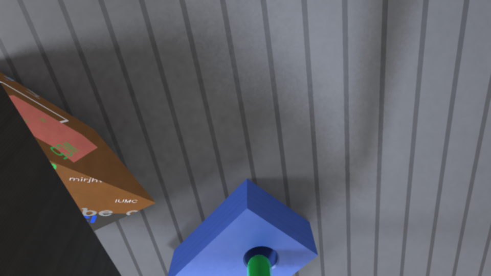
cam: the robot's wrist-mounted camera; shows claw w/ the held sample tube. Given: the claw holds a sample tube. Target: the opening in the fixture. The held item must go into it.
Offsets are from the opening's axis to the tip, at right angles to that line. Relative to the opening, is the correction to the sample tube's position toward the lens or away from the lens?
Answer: Away from the lens

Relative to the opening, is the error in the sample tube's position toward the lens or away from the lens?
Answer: Toward the lens

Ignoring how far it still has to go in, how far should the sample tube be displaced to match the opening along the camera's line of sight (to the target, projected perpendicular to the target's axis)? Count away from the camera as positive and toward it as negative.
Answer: +0.9 mm

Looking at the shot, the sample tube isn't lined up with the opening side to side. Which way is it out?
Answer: Left
